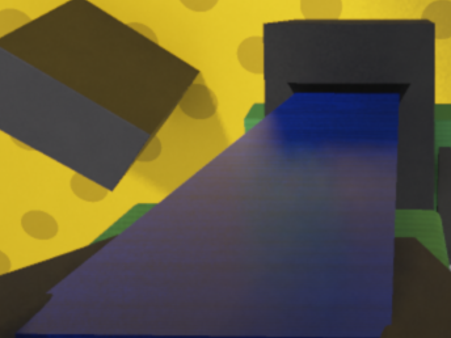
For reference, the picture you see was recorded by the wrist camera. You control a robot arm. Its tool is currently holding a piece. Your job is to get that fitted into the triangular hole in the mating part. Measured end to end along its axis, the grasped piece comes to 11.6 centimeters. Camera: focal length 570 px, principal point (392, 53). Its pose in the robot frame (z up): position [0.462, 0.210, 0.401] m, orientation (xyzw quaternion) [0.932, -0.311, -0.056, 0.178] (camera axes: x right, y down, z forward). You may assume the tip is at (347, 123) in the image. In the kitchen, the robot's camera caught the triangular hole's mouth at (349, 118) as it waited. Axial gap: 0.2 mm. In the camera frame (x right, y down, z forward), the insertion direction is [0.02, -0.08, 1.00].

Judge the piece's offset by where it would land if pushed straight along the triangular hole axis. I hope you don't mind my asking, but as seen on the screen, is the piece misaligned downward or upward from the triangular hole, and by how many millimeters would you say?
Downward, 1.3 mm
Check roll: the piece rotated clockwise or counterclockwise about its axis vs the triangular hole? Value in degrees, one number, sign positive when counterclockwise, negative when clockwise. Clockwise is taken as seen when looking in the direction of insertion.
0
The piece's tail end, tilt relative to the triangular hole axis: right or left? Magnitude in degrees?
0°
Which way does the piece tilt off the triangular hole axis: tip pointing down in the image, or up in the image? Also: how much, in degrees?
0°
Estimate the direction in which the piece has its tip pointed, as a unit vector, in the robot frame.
[-0.15, -0.25, -0.96]
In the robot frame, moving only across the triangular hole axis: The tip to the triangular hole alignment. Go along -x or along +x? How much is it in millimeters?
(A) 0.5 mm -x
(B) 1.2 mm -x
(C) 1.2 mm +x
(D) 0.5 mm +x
C
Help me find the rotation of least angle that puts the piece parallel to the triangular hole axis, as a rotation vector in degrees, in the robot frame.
[0, 0, 0]
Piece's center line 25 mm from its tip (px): (336, 144)
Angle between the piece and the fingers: 3°
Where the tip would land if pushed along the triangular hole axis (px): (347, 123)
